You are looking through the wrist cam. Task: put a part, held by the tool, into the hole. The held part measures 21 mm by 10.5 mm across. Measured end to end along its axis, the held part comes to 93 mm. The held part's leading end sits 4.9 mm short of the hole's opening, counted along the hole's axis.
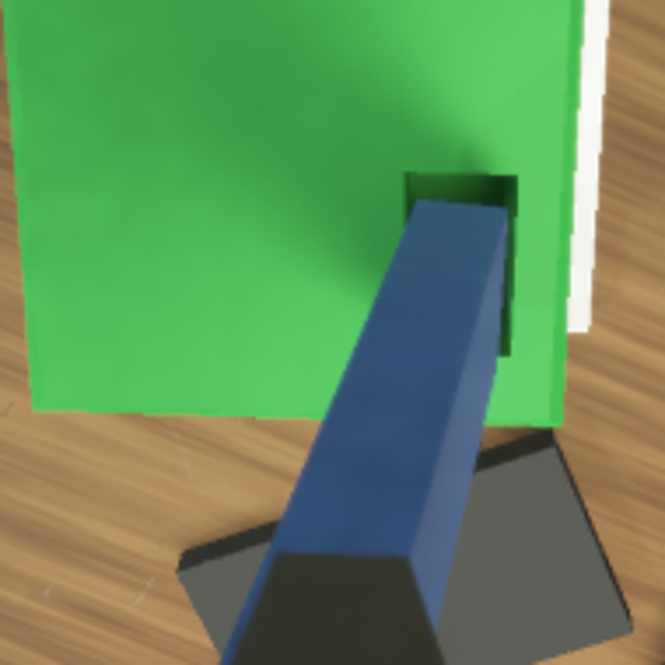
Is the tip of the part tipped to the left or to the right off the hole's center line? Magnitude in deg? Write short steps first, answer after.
Tip at [459, 282]
50 mm back along its center line: [386, 511]
If it were straight, that would be at [460, 514]
The difference has a component of 75.0 px to the left
At about 11.23 px/mm, that's 75.0 / 11.23 = 6.7 mm
Its tail end leans asin(6.7 / 50) = 8° that way, so its tip points to the right
Answer: Right, 8 deg
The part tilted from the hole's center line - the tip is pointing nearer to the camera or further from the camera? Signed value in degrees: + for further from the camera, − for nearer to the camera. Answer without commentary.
0
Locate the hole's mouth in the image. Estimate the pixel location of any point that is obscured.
[458, 266]
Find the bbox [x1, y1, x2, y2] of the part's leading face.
[421, 206, 498, 356]
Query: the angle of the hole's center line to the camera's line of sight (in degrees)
24 deg
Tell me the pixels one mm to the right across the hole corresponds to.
8.3
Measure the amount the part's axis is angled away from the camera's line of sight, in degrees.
25 deg
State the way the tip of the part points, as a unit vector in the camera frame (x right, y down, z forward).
[0.19, -0.35, 0.92]
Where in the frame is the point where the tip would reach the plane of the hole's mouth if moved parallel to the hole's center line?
[458, 265]
